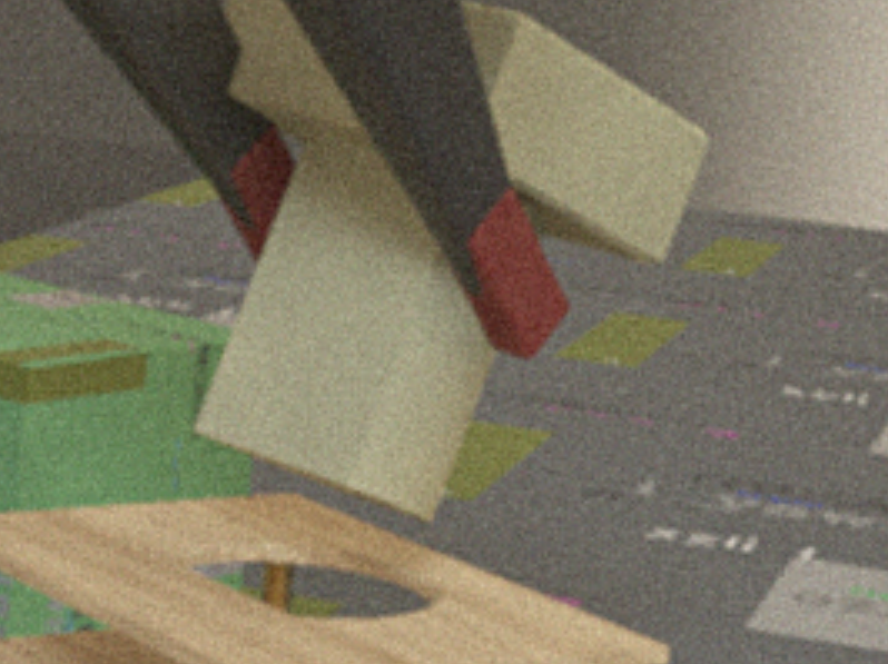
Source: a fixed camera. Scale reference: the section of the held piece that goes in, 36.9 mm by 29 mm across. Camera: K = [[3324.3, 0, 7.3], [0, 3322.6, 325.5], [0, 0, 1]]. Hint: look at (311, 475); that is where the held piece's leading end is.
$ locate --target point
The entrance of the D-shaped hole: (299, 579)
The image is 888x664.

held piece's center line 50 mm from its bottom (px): (435, 156)
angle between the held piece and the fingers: 65 degrees
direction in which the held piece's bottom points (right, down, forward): [-0.37, 0.93, -0.04]
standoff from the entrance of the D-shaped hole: 14.9 mm
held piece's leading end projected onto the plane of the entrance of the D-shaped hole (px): (302, 574)
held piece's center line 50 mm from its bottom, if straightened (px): (342, 134)

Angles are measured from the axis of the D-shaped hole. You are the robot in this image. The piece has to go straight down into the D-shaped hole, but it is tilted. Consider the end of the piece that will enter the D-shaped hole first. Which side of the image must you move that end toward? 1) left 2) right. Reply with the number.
2

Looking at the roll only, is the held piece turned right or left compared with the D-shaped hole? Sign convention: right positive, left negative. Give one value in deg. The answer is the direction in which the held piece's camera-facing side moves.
13

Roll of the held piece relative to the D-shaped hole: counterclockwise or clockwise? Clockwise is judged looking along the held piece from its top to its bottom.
counterclockwise

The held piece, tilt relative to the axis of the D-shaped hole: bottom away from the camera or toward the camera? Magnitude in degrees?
toward, 14 degrees

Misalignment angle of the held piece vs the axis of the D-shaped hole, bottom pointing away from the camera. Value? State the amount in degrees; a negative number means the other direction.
-14
